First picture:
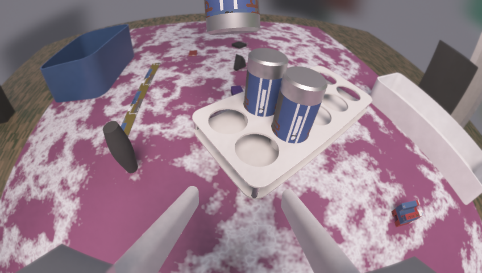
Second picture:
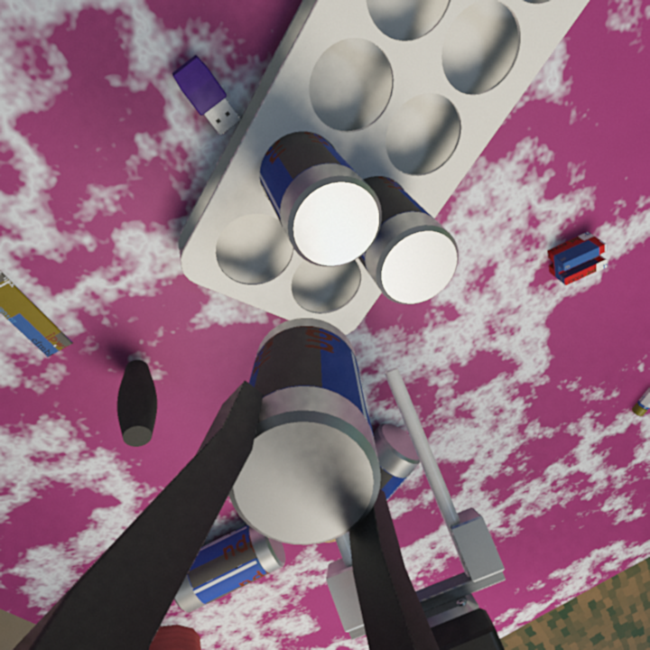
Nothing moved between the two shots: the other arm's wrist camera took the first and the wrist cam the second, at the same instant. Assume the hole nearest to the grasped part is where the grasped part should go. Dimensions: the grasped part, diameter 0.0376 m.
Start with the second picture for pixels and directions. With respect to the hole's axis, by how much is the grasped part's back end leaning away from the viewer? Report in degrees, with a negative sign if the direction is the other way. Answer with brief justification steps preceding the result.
Leading end at (306, 364)
50 mm back along its center line: (304, 428)
If it were straight, that would be at (345, 463)
The difference has a component of 39.0 px toward the viewer
At about 2.28 px/mm, that's 39.0 / 2.28 = 17.1 mm
Its back end leans asin(17.1 / 50) = 20° that way, so its leading end points away from the viewer
Answer: -20
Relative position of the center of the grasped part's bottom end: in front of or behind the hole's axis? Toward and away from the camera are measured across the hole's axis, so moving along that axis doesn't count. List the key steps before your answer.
The second picture: leading end at (306, 364), hole at (255, 250)
The first picture: leading end at (233, 32), hole at (228, 119)
Let g be the gap along the axis, d the offset away from the second picture's camera, and s the offset to the right in the second picture
s ≈ 2.7 mm
In the second picture it looks 45.6 mm out along the axis: 0.47 g + 0.88 d - 0.01 s = 45.6
In the first picture it looks 62.0 mm out along the axis: 0.74 g - 0.67 d - 0.06 s = 62.0
Solving: g = 88.3 mm, d = 4.7 mm
Answer: Behind
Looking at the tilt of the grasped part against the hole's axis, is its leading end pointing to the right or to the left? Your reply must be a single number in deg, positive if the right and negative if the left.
+8
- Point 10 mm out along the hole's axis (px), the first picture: (228, 112)
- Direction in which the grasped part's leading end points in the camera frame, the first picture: [0.07, 0.90, 0.43]
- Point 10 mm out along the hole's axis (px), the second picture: (258, 260)
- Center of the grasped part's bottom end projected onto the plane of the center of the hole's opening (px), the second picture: (263, 257)
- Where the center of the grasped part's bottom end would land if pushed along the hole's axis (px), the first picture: (230, 123)
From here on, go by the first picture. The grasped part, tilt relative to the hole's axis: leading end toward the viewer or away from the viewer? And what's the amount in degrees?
Toward, 21 degrees
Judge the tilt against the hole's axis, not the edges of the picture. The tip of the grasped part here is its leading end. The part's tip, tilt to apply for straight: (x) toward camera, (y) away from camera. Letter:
y
